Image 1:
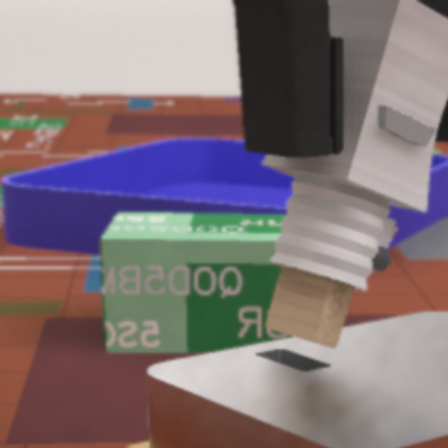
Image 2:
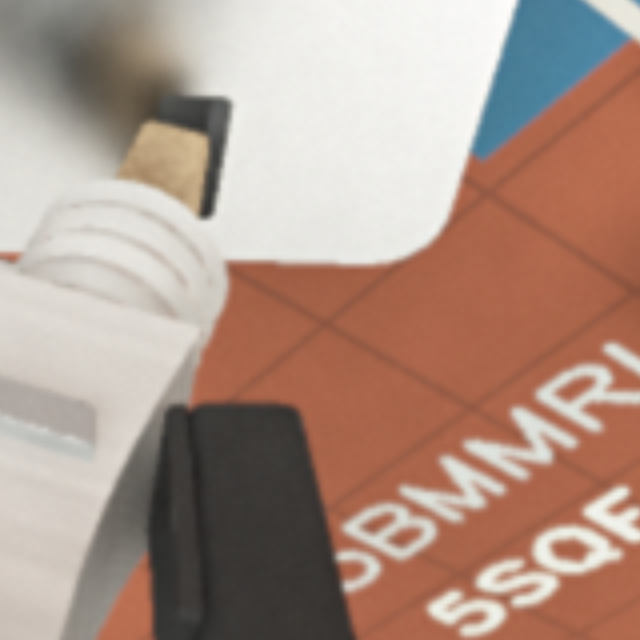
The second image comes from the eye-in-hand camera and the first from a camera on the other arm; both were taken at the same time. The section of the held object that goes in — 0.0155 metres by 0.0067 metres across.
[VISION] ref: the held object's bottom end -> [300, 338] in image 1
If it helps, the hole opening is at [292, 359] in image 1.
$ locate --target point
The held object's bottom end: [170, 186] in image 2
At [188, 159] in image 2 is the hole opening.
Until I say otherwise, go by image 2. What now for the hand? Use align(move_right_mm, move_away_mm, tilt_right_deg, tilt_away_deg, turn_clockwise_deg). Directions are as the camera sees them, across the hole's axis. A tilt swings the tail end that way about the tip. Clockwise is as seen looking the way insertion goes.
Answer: align(2.0, 0.1, 21, 4, 0)
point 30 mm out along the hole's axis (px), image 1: [293, 204]
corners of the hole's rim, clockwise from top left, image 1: [252, 353], [281, 348], [334, 365], [304, 372]
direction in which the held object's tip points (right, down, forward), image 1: [-0.28, 0.95, 0.09]
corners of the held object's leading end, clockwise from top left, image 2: [147, 119], [210, 136], [192, 249], [134, 232]
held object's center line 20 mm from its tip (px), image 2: [104, 318]
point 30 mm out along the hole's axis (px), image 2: [211, 378]
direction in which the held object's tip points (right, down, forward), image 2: [0.37, -0.67, 0.64]
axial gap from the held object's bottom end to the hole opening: 3.9 mm
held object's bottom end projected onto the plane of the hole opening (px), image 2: [168, 161]
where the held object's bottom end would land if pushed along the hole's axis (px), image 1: [299, 357]
